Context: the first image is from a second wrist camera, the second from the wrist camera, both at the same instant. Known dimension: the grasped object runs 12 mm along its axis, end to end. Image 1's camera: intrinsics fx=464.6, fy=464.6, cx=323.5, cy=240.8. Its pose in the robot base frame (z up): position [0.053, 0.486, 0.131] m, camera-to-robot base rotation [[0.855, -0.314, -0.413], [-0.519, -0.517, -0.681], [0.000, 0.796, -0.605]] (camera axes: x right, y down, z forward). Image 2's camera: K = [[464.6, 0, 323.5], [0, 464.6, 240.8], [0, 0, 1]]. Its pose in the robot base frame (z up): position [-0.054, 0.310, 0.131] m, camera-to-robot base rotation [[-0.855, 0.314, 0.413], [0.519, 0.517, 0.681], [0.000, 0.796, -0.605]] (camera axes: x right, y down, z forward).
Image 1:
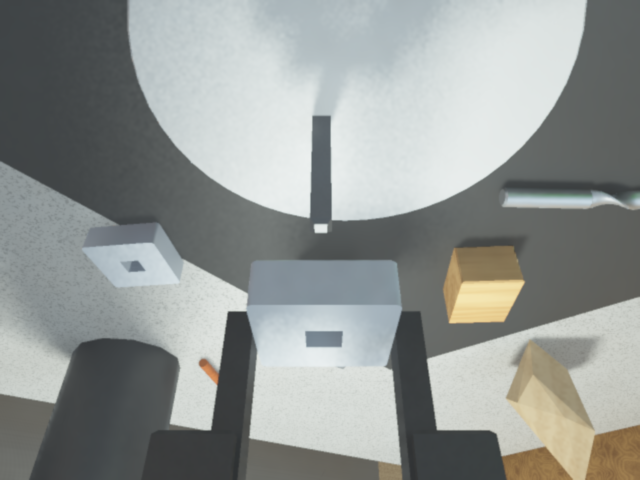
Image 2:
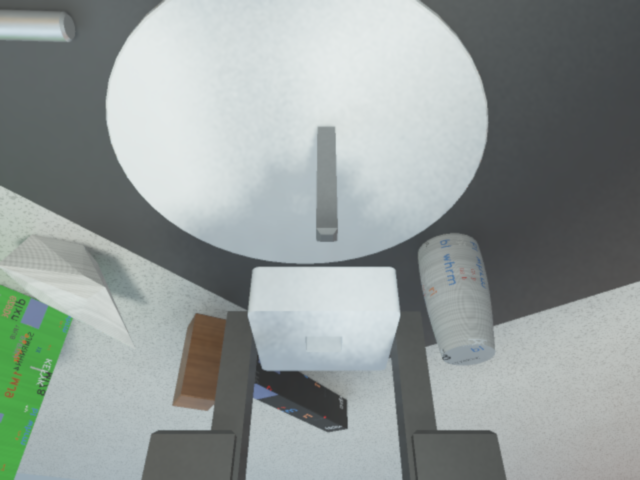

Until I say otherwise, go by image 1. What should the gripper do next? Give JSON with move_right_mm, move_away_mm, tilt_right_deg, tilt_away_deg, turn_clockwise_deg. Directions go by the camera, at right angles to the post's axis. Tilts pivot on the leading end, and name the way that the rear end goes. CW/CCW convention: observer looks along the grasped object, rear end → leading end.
{"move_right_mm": -0.8, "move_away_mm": -0.9, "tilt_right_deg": 0, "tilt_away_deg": 0, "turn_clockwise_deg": 0}
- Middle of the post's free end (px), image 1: x=320, y=228
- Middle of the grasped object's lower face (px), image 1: x=324, y=297
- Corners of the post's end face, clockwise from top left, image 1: x=314, y=224, x=327, y=224, x=327, y=232, x=314, y=232
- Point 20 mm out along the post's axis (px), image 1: x=320, y=290
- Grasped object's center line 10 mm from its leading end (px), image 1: x=323, y=333
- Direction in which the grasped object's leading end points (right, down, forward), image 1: [0.00, -0.80, 0.60]
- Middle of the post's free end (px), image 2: x=326, y=238
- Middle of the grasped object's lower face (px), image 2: x=323, y=302
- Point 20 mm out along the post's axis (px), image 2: x=327, y=299
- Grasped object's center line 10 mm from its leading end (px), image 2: x=324, y=338
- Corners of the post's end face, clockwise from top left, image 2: x=320, y=234, x=333, y=234, x=332, y=241, x=320, y=241
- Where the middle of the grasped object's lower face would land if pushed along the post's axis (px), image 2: x=323, y=236
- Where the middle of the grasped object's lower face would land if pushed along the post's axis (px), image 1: x=324, y=230
